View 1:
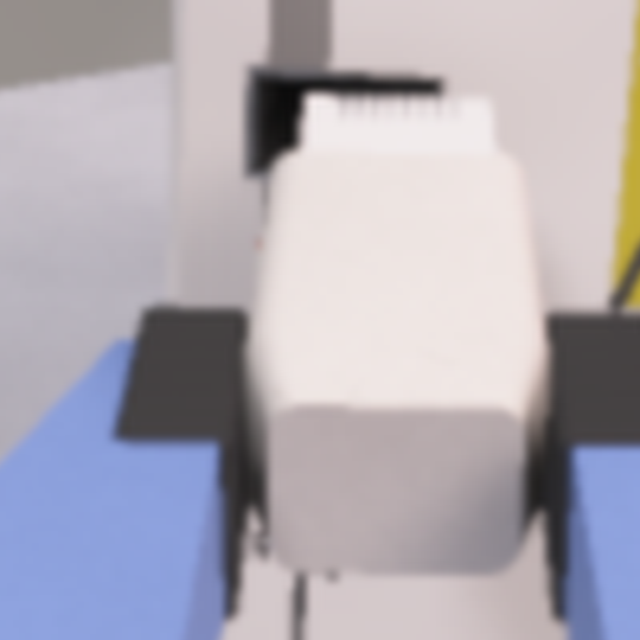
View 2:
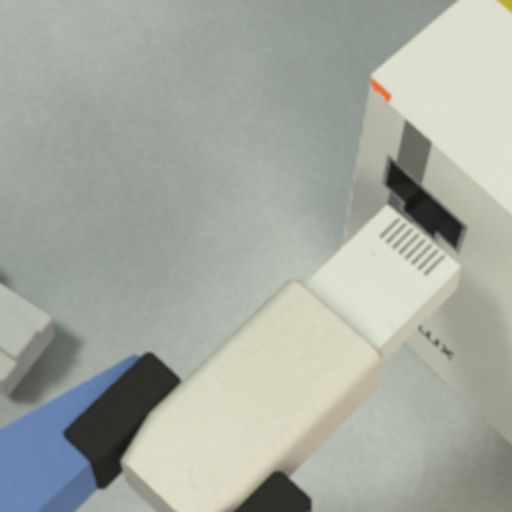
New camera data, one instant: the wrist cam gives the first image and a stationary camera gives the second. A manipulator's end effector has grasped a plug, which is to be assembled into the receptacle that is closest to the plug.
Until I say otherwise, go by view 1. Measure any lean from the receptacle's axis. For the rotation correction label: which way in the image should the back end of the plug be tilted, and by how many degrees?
Left, 2.4°
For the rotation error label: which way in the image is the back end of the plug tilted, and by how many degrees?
Right, 2.4°
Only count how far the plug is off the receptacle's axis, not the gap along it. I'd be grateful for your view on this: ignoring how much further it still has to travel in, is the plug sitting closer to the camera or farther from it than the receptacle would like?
closer
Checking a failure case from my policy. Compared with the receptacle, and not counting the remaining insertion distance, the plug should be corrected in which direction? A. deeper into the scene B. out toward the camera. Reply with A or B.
A
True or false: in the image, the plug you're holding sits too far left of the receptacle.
False
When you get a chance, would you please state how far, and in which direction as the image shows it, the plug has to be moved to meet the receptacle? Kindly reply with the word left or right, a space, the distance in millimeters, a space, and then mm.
left 4 mm
